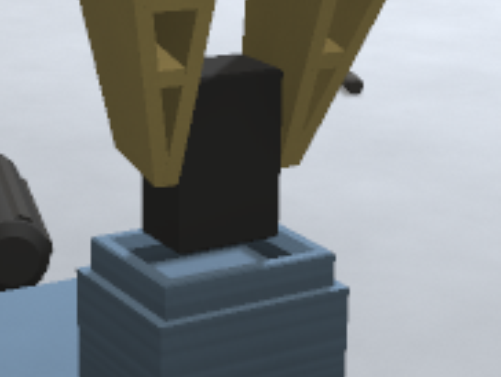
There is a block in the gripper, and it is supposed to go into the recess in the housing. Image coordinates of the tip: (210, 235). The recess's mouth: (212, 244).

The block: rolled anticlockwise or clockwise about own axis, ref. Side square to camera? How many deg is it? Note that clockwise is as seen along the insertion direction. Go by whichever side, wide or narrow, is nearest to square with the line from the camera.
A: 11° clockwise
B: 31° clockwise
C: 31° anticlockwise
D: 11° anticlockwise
C
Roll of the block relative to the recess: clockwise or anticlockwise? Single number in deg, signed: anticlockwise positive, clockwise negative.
0
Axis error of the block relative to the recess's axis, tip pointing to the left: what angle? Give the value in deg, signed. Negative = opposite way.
0
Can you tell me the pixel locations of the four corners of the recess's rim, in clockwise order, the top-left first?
(124, 239), (245, 218), (300, 248), (175, 273)
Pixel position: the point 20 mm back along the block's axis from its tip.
(211, 126)
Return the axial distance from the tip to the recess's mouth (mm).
2.1
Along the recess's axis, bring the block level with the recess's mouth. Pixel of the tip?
(209, 247)
